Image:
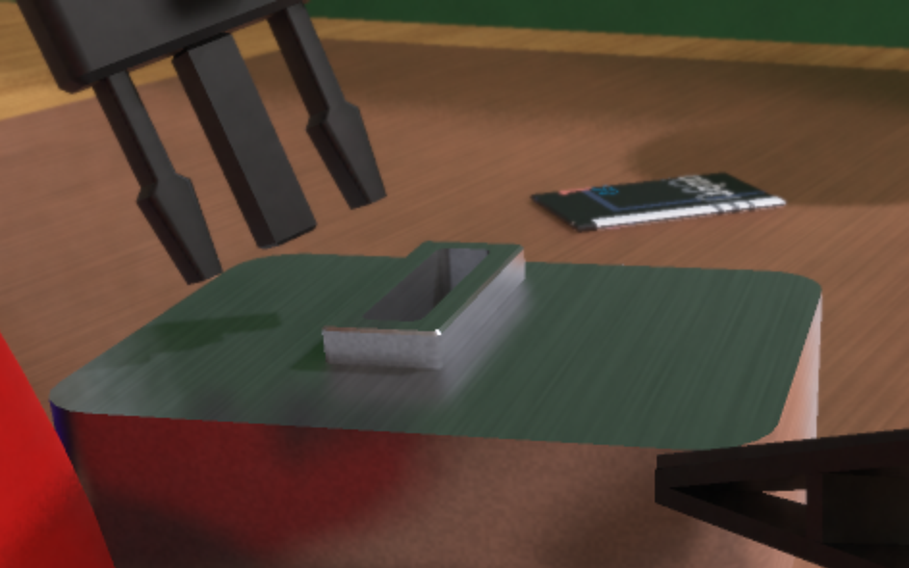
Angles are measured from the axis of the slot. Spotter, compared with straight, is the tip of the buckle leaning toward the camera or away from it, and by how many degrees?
Toward the camera, 10°
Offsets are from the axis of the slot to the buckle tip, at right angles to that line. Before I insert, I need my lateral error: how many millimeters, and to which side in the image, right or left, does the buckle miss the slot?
16 mm, left
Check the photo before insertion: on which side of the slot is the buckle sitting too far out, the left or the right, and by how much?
The left, 16 mm
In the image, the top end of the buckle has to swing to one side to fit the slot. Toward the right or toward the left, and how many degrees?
Toward the right, 19°
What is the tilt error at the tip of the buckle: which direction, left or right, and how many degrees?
Right, 19°
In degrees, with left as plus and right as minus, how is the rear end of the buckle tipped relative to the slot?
+19°
